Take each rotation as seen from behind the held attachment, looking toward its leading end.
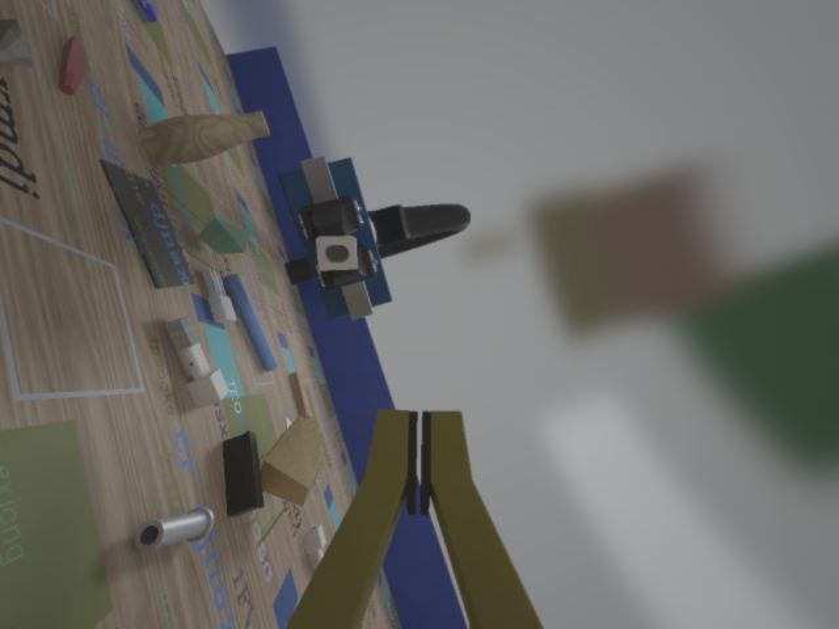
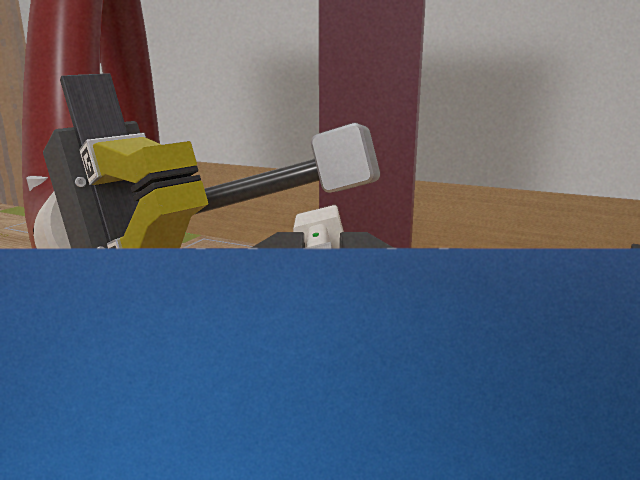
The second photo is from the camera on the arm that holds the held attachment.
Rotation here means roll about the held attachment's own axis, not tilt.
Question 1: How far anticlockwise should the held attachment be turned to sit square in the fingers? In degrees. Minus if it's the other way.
-14
